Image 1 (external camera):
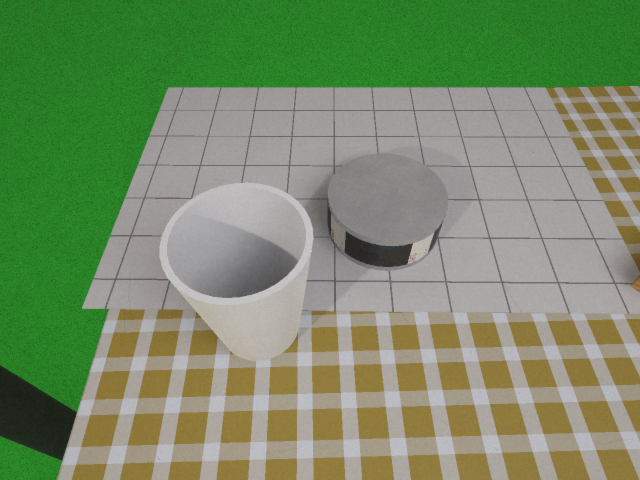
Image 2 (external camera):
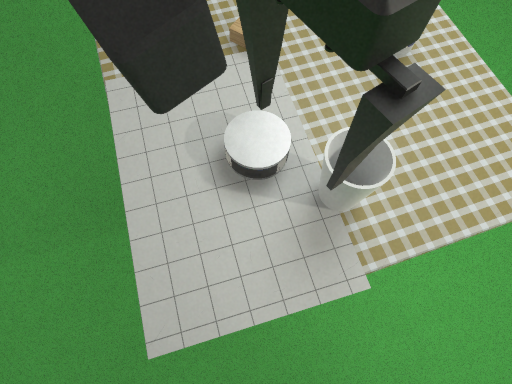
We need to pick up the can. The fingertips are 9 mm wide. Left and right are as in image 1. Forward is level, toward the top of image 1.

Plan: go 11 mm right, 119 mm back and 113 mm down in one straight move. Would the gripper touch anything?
Yes.
